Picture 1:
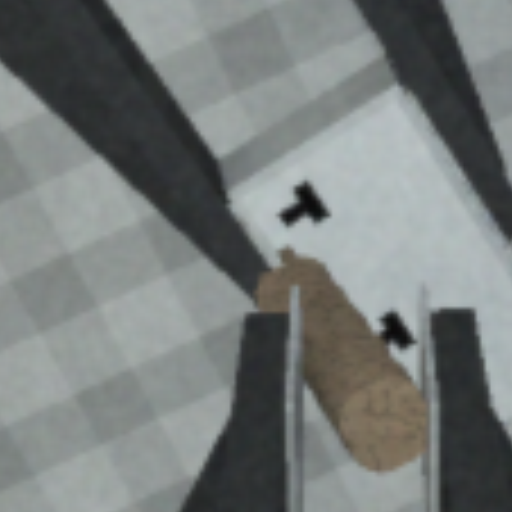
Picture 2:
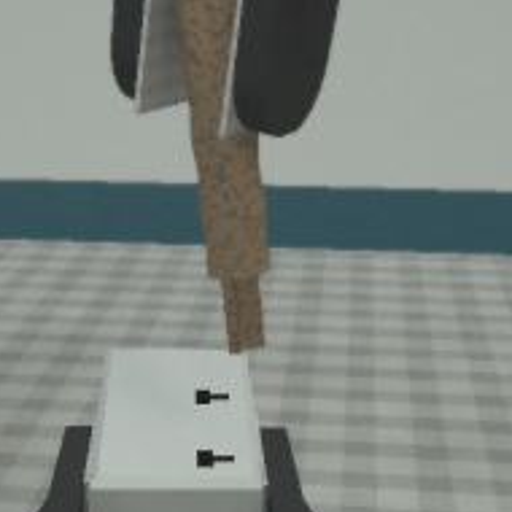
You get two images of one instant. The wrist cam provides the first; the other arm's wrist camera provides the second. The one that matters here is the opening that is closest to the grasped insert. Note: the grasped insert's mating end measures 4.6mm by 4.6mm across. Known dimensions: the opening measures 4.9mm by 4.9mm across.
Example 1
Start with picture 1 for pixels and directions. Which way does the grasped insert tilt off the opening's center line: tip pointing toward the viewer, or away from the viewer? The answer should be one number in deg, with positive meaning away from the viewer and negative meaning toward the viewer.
2.2

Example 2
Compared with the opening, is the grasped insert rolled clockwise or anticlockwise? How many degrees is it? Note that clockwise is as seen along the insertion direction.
Unclear from this view: somewhere between 14.0 degrees clockwise and 15.0 degrees anticlockwise. I'd look again from closer, or from another side.

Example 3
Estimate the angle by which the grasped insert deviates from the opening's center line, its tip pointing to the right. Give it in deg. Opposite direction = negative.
-7.2

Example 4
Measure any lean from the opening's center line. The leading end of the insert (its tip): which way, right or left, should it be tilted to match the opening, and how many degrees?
Right, 7.2°

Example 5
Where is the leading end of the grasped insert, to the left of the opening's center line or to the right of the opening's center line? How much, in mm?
left, 3.9 mm

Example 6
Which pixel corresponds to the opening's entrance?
(300, 209)

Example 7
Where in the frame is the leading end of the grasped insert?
(279, 271)

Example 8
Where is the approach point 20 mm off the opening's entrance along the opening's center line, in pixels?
(315, 264)

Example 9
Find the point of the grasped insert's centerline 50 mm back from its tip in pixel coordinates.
(385, 422)

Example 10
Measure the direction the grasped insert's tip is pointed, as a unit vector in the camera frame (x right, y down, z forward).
[-0.24, -0.26, 0.94]

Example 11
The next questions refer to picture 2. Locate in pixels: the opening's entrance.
(215, 458)

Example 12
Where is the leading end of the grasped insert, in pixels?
(247, 346)

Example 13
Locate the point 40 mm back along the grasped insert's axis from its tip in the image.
(214, 42)

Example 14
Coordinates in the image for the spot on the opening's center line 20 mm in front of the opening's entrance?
(218, 327)

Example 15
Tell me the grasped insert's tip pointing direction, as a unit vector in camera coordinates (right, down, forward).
[0.12, 0.89, 0.43]

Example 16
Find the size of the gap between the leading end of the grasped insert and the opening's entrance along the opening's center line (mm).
17.6 mm

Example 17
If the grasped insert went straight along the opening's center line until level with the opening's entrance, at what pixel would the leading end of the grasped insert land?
(244, 461)

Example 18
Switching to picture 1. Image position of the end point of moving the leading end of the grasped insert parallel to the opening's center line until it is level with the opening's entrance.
(269, 222)
